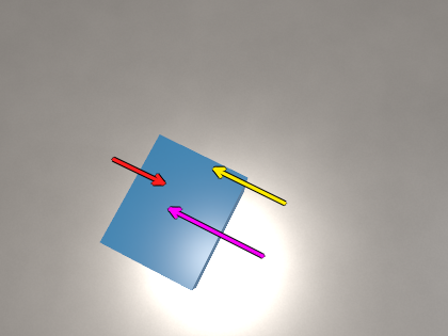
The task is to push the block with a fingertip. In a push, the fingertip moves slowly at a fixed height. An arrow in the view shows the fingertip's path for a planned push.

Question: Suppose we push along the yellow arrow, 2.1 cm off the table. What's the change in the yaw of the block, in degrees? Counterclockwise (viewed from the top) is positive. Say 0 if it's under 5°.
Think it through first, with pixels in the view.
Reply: The push goes from [284, 203] to [214, 168].
In the view, it goes mostly left.
The center of mass is at [179, 214].
The push's line passes above the center of mass.
Pushing left, above the center of mass, turns it counterclockwise.
Answer: 27
